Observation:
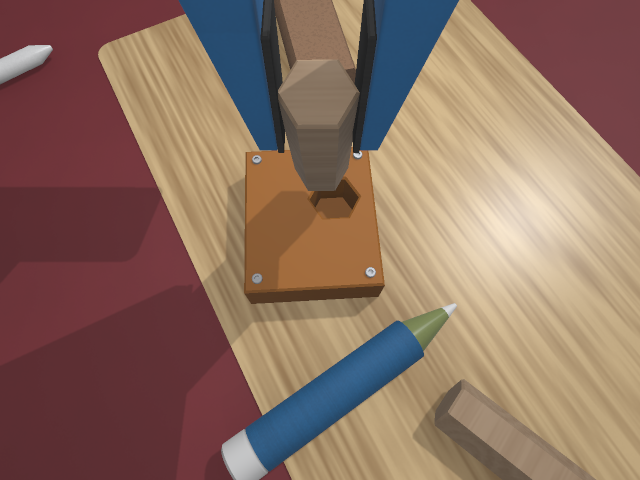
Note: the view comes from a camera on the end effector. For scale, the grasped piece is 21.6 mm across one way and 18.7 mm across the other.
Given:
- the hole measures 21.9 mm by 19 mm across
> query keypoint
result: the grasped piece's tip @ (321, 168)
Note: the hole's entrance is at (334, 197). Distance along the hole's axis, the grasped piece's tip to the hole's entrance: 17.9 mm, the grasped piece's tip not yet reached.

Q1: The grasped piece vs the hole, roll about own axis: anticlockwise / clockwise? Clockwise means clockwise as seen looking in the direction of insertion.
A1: clockwise
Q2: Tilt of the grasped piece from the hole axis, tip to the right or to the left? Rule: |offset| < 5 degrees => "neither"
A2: neither
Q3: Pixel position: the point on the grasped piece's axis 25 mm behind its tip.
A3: (320, 146)
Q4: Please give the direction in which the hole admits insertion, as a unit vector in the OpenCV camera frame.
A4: [0.00, 0.37, 0.93]
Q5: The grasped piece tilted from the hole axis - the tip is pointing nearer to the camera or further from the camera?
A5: further
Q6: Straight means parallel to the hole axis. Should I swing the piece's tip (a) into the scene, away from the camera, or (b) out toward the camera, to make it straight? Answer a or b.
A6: b
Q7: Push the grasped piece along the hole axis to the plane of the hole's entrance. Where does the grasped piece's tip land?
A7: (321, 190)
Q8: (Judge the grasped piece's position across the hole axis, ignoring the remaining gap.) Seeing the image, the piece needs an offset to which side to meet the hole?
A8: The right
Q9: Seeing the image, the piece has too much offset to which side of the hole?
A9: The left
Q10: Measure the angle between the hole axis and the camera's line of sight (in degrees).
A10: 27.7
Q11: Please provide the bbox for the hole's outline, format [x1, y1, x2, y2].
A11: [310, 178, 357, 217]
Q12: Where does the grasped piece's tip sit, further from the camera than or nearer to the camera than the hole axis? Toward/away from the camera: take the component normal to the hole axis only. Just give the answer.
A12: further
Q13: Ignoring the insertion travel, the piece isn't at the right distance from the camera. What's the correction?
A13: Bring it closer to the camera.
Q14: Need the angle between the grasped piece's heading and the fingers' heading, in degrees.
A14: 15.3
